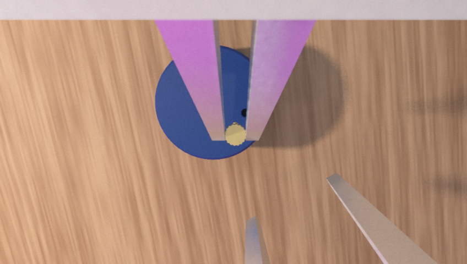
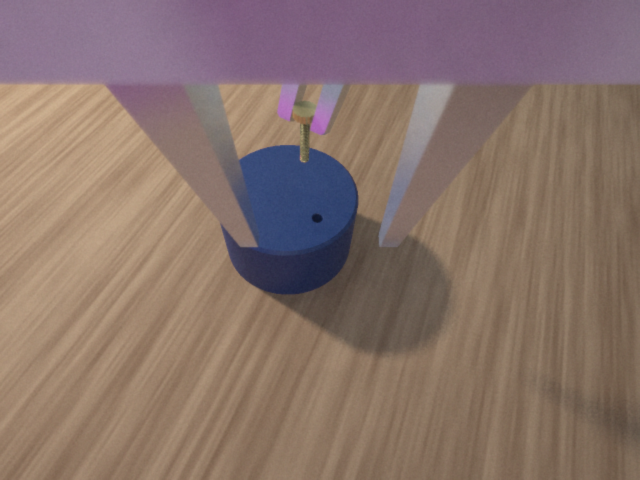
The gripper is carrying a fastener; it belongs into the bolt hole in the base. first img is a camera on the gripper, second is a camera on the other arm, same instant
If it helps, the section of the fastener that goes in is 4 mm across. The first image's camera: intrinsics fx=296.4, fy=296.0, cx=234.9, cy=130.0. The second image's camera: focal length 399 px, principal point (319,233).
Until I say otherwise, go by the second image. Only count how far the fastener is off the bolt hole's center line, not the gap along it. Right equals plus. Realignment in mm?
7.0 mm

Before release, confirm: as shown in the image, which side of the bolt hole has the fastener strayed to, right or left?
Left

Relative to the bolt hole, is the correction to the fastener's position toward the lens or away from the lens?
Toward the lens

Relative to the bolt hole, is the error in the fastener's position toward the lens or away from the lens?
Away from the lens
